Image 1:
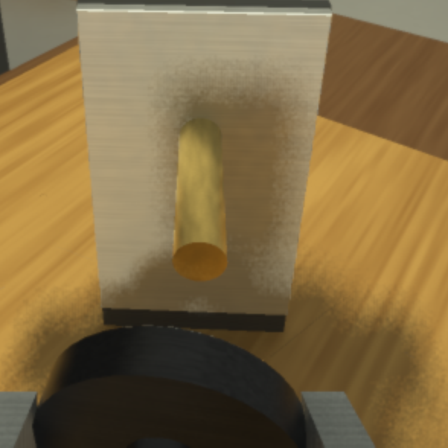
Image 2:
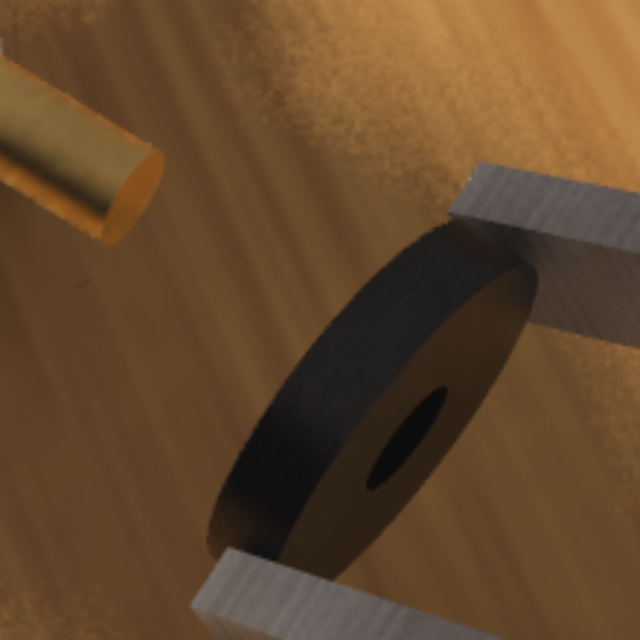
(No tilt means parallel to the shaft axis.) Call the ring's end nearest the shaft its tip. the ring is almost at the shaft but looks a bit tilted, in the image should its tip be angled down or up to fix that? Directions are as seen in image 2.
its tip should be angled down.
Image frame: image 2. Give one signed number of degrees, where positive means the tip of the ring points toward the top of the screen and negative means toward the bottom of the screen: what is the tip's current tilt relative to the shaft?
5.8
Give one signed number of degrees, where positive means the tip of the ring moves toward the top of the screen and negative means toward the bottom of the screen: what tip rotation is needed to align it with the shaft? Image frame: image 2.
-5.8
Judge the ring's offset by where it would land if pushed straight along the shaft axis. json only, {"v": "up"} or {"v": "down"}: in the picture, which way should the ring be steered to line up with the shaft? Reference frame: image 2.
{"v": "up"}
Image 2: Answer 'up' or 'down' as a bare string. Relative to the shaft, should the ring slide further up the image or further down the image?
up
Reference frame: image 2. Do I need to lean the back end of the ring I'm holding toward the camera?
No.
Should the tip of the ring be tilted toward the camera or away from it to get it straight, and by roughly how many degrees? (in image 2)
Toward the camera, 1.8°
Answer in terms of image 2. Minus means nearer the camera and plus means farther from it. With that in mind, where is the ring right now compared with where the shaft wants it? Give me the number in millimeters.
+1.8 mm
